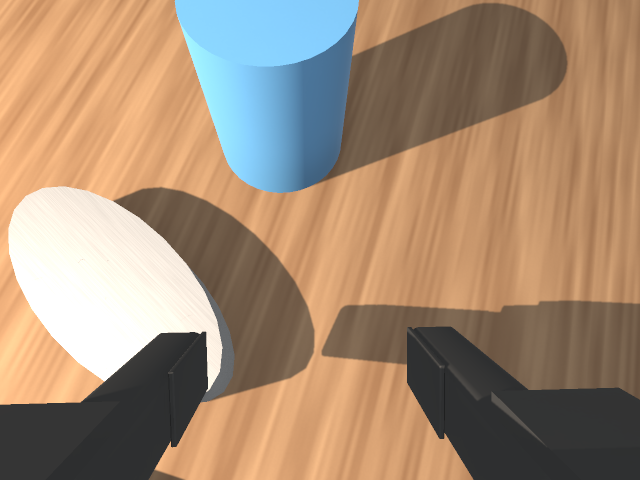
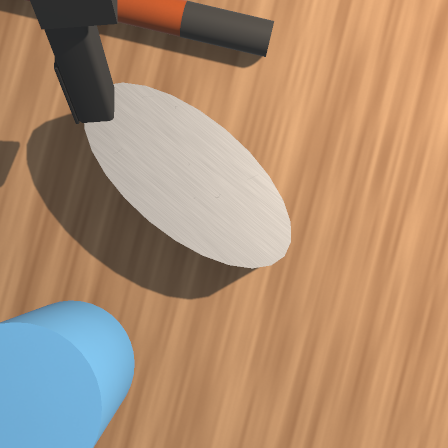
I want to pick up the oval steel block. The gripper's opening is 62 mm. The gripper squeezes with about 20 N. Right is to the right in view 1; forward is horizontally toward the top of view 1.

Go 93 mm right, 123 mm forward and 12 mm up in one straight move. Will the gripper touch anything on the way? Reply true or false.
false
